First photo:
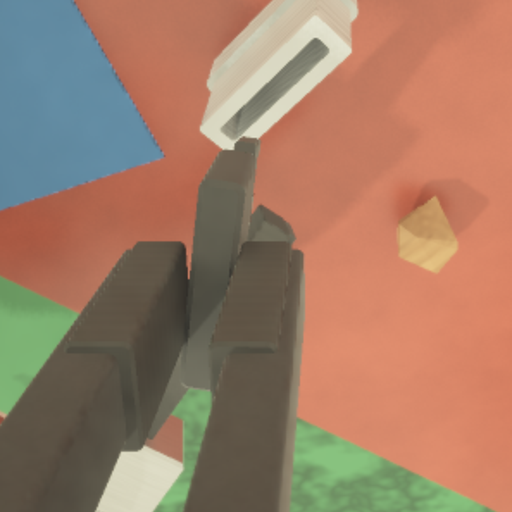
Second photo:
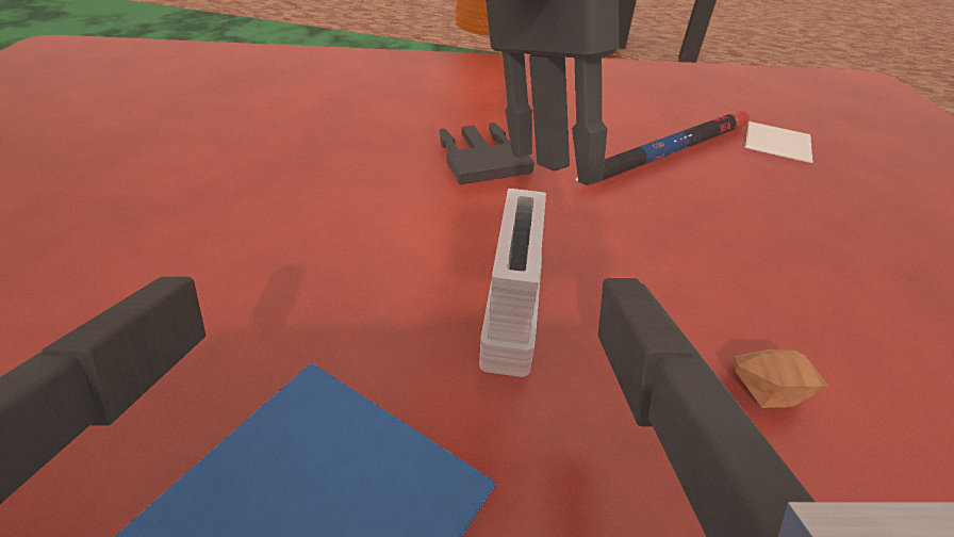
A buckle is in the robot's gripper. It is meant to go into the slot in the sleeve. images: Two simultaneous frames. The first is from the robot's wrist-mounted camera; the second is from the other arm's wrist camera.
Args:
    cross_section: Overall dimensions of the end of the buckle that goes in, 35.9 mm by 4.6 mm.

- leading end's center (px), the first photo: [242, 205]
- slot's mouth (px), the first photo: [272, 91]
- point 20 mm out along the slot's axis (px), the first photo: [266, 130]
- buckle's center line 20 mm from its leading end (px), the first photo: [230, 236]
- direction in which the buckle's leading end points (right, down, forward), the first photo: [0.00, -0.36, 0.93]
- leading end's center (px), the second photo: [553, 166]
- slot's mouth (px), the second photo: [521, 230]
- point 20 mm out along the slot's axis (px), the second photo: [528, 173]
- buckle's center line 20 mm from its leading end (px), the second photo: [548, 80]
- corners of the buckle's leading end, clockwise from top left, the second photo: [511, 155], [526, 151], [604, 180], [587, 185]
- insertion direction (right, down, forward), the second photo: [-0.05, 0.73, 0.68]
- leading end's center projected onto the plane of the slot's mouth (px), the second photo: [538, 261]
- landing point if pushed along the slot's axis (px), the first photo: [255, 138]

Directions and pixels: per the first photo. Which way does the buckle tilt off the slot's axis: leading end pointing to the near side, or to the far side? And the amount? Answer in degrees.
16 deg to the far side

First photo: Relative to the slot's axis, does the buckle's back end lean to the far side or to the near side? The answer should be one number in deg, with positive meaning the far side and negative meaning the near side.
-16

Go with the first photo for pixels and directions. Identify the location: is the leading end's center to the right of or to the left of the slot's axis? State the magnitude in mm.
2.4 mm left

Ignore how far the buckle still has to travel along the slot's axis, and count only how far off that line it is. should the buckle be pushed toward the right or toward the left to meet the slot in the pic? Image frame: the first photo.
toward the right

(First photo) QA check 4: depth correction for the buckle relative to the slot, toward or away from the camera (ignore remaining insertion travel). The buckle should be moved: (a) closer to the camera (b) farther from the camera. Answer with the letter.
a

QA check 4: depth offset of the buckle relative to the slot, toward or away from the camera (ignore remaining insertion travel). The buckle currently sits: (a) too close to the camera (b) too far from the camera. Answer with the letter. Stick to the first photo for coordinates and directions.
b

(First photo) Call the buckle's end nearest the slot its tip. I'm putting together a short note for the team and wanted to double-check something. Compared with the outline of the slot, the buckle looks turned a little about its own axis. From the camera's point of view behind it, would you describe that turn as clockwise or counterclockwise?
Counterclockwise

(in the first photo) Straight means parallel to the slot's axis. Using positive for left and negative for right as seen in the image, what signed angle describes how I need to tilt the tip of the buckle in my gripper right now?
3°

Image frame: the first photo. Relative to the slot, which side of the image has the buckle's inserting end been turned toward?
Right

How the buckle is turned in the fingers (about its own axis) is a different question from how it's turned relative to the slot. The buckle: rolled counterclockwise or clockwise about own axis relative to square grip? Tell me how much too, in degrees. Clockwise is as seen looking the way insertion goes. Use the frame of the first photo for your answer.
9 deg clockwise
